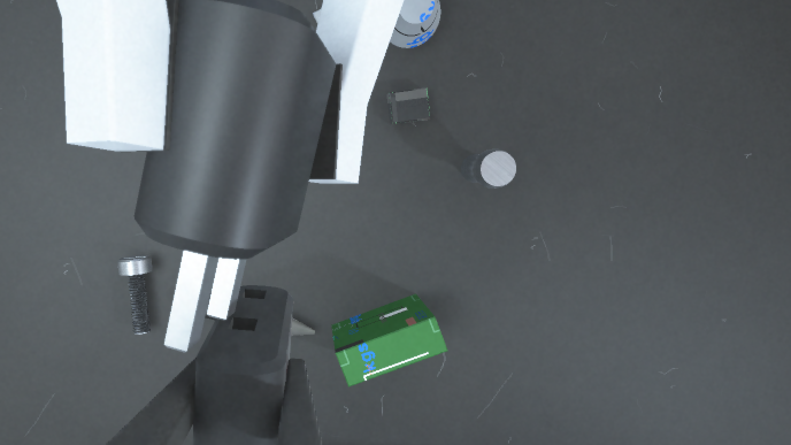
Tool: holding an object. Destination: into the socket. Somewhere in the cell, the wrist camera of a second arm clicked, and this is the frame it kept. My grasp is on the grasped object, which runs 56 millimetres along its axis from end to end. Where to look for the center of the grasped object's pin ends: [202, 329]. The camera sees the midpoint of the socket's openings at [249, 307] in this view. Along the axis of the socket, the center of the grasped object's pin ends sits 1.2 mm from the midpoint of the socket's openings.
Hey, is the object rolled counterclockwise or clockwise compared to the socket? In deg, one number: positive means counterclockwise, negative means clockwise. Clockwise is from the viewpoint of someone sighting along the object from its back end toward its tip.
-9
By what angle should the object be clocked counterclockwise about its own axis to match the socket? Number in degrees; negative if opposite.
9
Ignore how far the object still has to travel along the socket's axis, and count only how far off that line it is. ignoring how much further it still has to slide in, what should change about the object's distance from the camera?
make it farther
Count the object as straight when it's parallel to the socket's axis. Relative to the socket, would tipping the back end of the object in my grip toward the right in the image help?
No
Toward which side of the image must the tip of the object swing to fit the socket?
Right
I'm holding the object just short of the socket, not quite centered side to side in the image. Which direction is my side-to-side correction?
Rightward.
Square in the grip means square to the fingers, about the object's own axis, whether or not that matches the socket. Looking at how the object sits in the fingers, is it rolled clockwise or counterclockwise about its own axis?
counterclockwise
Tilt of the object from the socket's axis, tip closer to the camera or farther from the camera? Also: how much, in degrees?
closer, 1 degree
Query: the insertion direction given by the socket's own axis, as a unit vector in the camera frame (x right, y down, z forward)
[-0.06, 0.99, 0.16]
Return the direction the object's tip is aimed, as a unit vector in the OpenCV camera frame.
[-0.22, 0.97, 0.12]
